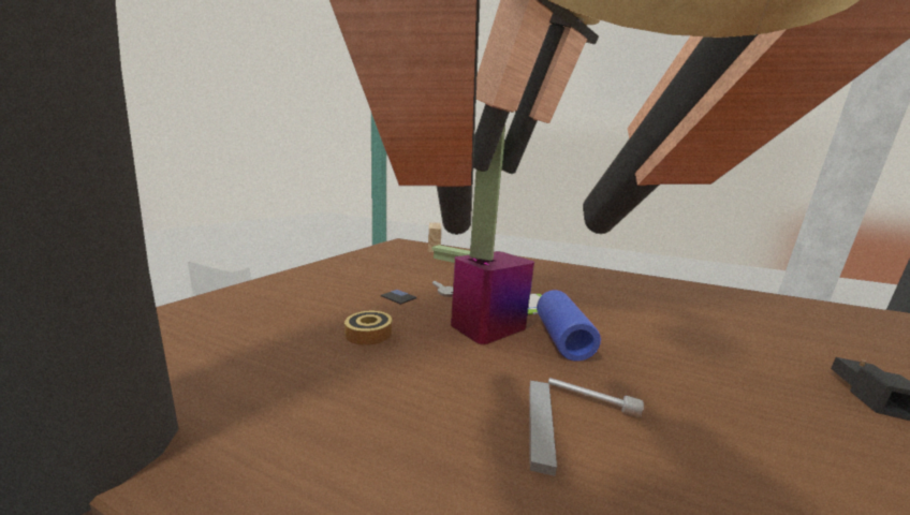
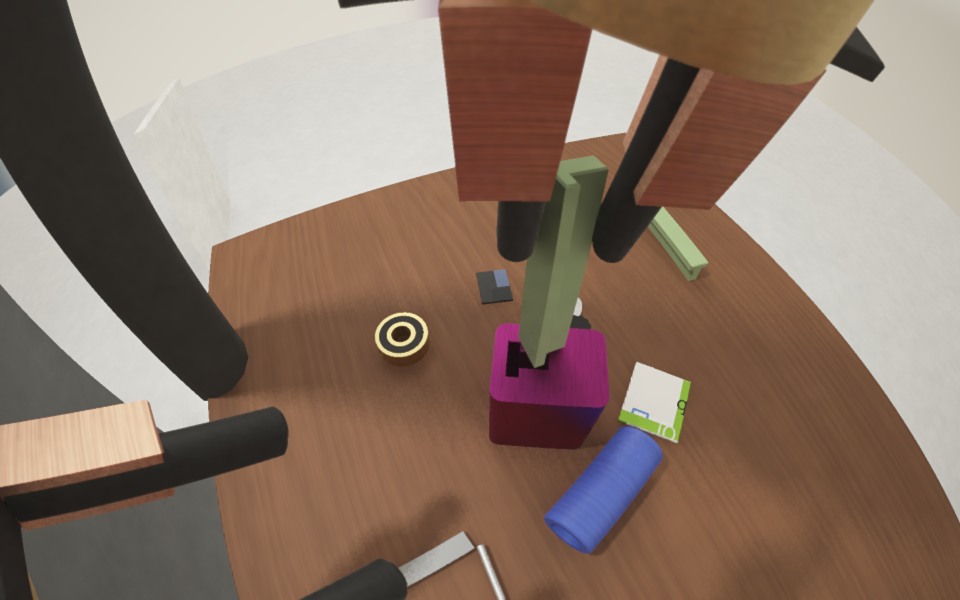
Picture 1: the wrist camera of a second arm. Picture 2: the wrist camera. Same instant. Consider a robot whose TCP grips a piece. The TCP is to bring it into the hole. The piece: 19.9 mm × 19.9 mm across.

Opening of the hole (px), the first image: (483, 260)
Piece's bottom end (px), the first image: (484, 256)
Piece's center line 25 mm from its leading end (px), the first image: (486, 228)
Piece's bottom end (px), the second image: (543, 346)
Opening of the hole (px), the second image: (527, 359)
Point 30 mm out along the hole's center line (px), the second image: (533, 325)
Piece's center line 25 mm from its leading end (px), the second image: (549, 318)
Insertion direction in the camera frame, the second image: [0.01, 0.63, 0.78]
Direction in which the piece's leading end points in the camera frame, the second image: [0.01, 0.63, 0.78]
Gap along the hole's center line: 1 mm
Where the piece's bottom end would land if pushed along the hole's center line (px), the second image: (543, 347)
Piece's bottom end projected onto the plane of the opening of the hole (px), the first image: (484, 257)
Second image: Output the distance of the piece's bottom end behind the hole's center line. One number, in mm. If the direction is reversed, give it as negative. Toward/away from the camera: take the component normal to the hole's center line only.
9
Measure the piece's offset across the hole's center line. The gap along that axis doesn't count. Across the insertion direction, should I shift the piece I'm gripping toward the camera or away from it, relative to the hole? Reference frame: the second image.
I should shift it toward the camera.
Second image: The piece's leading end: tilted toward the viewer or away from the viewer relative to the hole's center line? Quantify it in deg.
0 deg
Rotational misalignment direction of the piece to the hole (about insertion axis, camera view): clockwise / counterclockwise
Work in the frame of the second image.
counterclockwise
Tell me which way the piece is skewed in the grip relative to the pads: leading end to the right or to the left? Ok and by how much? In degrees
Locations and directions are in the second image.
0 deg
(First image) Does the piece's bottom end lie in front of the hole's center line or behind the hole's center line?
Behind
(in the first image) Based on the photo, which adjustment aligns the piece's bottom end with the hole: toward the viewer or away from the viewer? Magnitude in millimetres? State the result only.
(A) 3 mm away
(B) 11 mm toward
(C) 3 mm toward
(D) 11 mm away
B
